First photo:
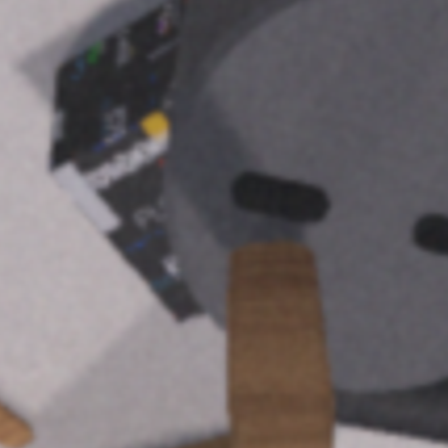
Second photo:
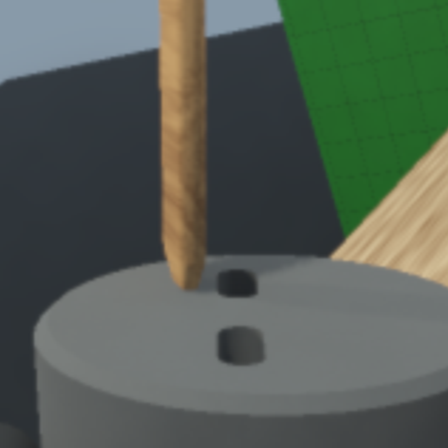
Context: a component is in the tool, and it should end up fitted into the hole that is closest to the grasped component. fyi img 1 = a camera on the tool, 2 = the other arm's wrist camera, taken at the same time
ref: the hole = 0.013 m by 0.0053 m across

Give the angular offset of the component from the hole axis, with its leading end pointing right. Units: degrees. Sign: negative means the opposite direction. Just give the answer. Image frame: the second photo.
0
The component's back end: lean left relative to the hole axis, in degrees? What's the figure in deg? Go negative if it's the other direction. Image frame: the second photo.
0
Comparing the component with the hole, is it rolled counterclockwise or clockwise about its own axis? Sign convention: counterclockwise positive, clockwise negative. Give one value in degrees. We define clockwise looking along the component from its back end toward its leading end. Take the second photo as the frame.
16
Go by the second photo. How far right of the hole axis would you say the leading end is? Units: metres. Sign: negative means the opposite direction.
-0.0069
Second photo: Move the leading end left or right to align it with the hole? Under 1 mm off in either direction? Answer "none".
Right
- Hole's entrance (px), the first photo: (280, 198)
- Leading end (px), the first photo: (270, 249)
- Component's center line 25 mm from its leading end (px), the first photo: (275, 319)
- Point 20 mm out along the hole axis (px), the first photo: (284, 249)
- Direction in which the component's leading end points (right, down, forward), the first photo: [-0.01, -0.47, 0.88]
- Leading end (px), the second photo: (184, 283)
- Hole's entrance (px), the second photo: (237, 283)
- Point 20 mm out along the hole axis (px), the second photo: (238, 127)
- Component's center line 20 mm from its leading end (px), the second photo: (183, 126)
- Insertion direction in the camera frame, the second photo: [0.00, 0.92, 0.39]
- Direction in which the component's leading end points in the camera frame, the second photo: [0.00, 0.92, 0.39]
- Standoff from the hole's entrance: 0.0001 m
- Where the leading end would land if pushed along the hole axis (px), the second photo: (184, 284)
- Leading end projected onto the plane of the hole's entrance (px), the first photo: (270, 249)
